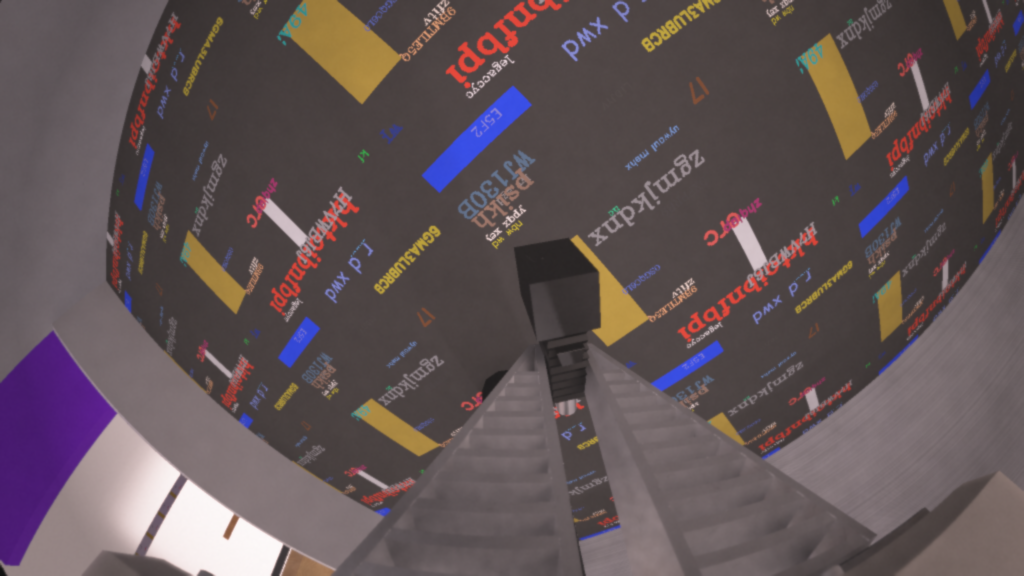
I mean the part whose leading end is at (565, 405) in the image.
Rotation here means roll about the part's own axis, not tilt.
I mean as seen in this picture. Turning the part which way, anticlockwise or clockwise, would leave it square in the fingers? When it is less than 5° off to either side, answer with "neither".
clockwise
